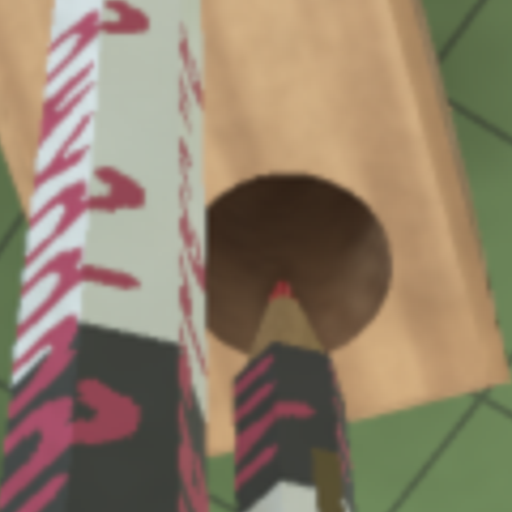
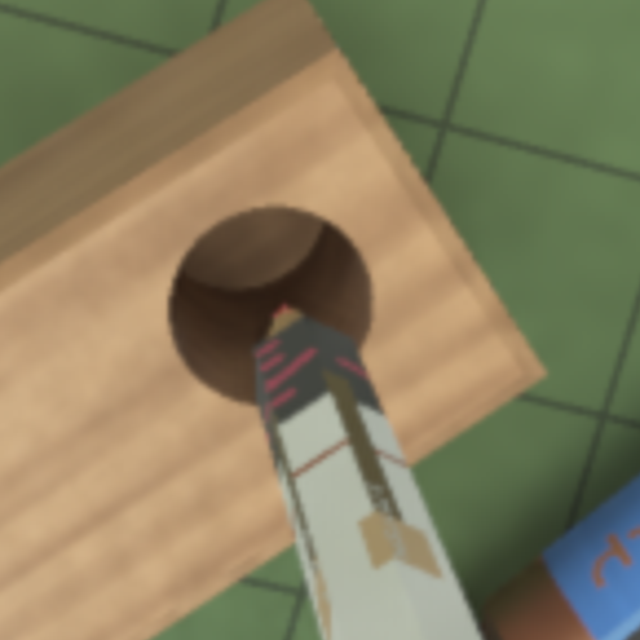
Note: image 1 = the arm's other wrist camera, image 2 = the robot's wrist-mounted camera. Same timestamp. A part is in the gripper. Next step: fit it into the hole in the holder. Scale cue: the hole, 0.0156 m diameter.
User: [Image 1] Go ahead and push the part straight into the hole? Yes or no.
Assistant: Yes. It's lined up and straight, so push it straight in.

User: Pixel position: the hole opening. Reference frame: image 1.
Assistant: [286, 268]

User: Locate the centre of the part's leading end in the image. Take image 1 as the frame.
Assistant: [282, 286]

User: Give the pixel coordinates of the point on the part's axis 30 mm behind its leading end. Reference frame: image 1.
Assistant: [296, 500]

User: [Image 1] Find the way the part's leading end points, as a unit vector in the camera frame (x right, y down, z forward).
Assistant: [-0.07, -0.51, 0.85]

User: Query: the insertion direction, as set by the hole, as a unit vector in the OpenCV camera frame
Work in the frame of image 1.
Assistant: [-0.07, -0.51, 0.86]

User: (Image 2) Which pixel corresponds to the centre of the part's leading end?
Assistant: [284, 312]

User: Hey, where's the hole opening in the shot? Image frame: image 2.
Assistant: [271, 306]

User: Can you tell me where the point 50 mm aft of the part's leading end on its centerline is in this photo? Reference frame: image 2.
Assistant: [363, 536]

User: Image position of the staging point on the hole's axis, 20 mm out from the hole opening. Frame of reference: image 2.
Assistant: [295, 381]

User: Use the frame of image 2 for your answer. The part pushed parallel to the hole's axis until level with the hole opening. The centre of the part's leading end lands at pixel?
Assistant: [283, 307]

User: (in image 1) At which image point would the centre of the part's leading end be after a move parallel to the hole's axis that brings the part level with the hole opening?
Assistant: [281, 278]
